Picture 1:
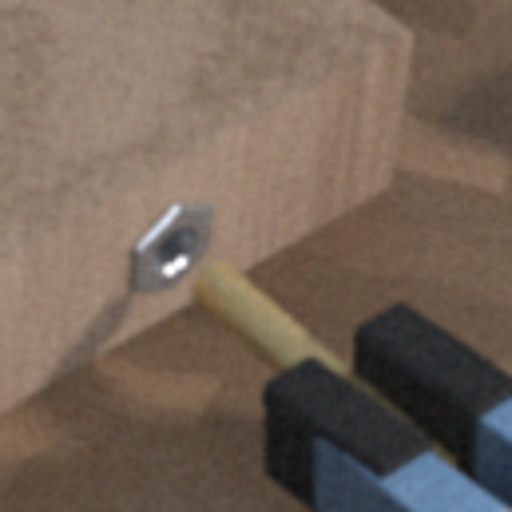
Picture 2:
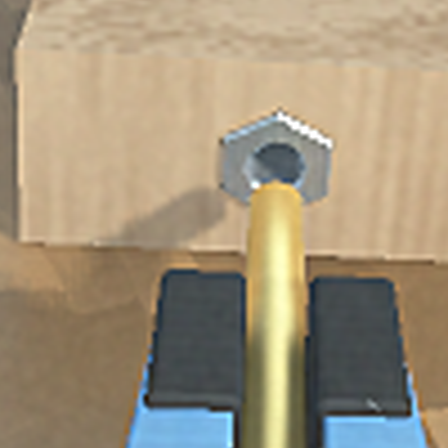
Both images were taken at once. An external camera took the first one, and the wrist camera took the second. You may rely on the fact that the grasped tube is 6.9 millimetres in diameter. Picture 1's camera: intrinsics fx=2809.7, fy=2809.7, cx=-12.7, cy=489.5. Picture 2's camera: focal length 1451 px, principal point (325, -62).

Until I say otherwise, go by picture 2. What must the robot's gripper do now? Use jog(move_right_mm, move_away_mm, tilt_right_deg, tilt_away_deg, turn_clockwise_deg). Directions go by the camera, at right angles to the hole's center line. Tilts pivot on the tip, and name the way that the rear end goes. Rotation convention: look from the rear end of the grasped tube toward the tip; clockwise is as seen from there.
jog(0.0, -0.1, 0, 0, 0)
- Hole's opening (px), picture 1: (175, 249)
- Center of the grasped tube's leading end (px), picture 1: (210, 281)
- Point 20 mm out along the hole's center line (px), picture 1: (269, 332)
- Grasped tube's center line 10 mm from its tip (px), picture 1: (258, 323)
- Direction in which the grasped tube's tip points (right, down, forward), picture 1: [-0.61, -0.61, 0.51]
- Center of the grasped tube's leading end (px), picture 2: (275, 204)
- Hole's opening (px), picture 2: (276, 168)
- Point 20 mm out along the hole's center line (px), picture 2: (274, 266)
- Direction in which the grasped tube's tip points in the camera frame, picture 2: [-0.02, -0.43, 0.90]
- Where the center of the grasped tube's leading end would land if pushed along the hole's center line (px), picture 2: (276, 169)
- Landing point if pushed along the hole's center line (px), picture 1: (175, 250)
